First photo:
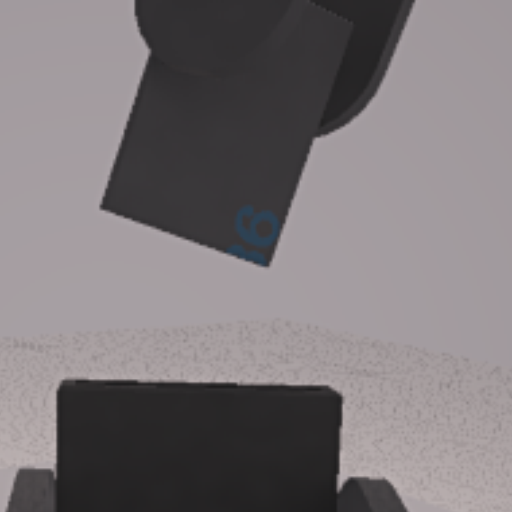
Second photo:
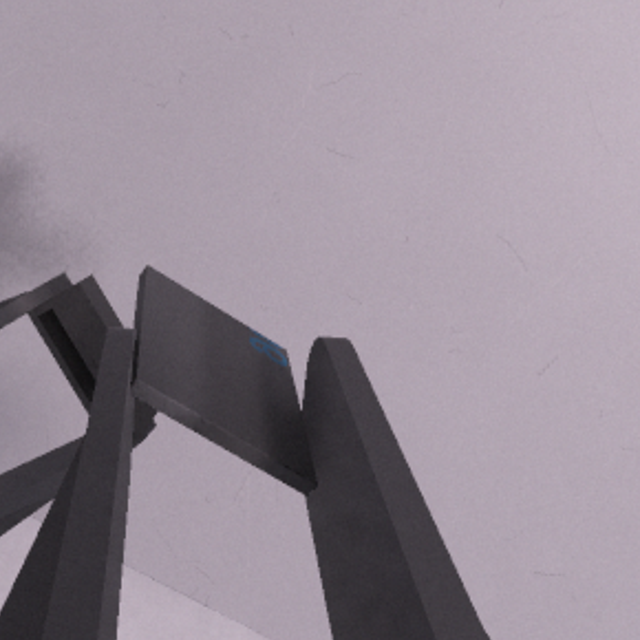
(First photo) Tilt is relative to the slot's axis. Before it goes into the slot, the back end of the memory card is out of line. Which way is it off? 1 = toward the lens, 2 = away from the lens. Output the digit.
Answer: 2

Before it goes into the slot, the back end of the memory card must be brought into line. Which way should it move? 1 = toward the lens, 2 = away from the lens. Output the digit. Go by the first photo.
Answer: 1

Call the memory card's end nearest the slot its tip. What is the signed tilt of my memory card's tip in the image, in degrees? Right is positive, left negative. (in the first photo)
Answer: -16.7°

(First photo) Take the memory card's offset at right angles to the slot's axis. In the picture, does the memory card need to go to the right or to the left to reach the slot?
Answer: It needs to go to the right.

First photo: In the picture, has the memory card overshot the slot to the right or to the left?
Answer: It has overshot to the left.

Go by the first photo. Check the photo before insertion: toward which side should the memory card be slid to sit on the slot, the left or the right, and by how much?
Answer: The right, 1.8 mm

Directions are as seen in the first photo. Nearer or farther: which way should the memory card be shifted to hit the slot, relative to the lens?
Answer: Nearer

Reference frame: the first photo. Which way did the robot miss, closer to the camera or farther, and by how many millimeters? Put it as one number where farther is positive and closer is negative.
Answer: +27.8 mm
